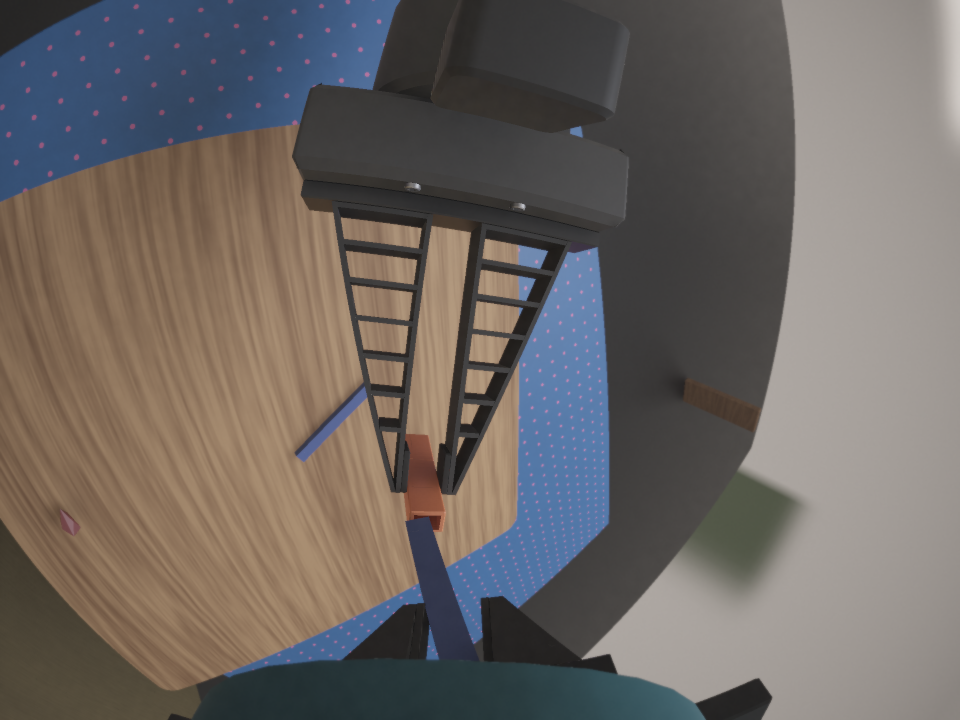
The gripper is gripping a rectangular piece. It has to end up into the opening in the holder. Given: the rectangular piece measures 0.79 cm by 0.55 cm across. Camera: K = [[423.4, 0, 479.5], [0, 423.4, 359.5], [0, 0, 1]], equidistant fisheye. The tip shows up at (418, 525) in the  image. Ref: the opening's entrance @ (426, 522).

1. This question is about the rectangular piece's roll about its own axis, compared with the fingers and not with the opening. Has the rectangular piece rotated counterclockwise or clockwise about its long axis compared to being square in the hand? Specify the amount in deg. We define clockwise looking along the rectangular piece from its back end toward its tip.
clockwise, 2°

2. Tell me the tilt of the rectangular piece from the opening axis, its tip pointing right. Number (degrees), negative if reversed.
-4

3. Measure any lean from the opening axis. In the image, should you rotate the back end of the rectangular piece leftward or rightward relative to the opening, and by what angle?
Leftward, 4°

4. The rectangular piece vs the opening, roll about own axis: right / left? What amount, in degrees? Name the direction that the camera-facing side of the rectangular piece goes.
left, 13°

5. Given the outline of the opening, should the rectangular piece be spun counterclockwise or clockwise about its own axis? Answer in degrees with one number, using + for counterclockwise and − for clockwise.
-13

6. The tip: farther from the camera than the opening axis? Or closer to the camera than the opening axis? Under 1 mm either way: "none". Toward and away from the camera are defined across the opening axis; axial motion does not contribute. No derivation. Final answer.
none

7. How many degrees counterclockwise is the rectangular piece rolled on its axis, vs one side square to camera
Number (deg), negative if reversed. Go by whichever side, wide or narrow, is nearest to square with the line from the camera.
-3

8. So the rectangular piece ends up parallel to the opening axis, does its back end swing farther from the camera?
yes

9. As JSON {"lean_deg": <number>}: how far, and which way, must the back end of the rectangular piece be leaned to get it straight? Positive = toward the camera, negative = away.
{"lean_deg": -11}

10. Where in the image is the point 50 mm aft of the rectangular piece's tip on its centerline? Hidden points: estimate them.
(449, 632)

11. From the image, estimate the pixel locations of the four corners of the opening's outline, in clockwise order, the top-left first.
(414, 515), (441, 515), (438, 529), (412, 529)

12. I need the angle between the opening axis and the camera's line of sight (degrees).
43°

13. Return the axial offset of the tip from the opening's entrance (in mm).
1.5 mm

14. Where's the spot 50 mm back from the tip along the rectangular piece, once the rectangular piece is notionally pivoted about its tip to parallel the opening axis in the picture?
(440, 656)

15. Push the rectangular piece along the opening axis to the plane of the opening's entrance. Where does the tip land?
(417, 522)
